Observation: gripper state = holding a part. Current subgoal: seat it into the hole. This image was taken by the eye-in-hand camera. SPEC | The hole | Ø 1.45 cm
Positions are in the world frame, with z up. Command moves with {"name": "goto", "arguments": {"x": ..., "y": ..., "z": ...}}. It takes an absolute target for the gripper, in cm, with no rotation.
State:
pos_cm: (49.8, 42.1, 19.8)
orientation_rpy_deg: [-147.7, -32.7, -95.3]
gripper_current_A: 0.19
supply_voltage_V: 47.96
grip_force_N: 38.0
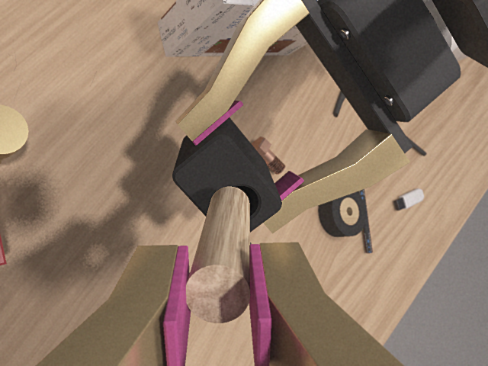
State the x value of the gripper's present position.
49.8

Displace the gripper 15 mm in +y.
{"name": "goto", "arguments": {"x": 49.8, "y": 43.6, "z": 19.8}}

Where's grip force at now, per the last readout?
38.0 N
